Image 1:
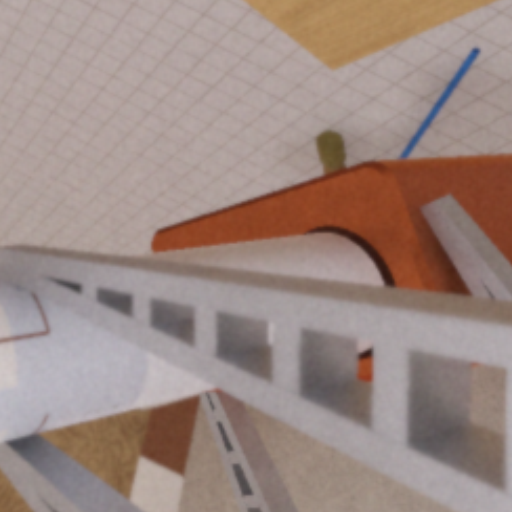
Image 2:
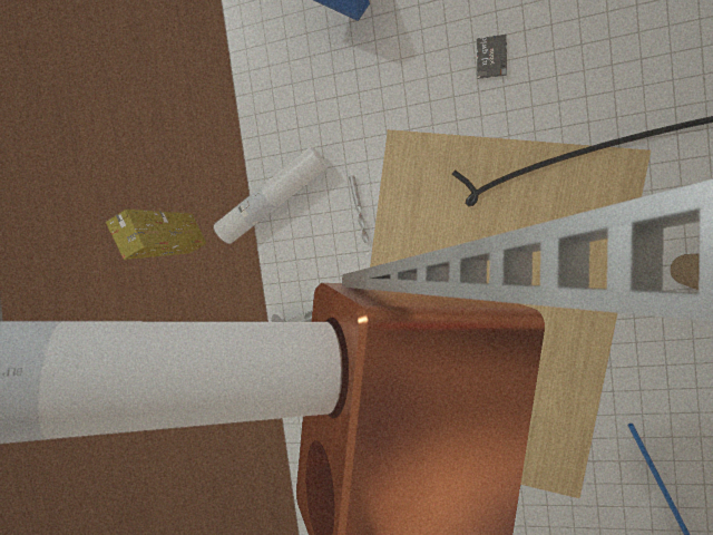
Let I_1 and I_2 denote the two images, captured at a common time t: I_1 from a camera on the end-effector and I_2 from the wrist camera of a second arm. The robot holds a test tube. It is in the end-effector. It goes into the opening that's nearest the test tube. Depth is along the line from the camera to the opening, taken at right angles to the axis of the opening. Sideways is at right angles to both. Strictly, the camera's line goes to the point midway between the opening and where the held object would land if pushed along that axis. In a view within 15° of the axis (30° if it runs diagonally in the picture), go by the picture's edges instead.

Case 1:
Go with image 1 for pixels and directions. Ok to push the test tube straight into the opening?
Yes. It's lined up and straight, so guide it straight in.
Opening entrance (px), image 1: (338, 291)
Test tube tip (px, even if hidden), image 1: (335, 291)
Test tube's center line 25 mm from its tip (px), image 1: (256, 306)
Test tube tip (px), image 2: (328, 366)
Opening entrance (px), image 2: (330, 366)
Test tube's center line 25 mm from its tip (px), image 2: (238, 370)
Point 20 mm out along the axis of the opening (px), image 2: (260, 369)
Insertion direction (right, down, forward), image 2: [0.92, 0.05, 0.38]
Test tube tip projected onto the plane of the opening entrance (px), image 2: (330, 366)
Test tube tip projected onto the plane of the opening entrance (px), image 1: (338, 291)
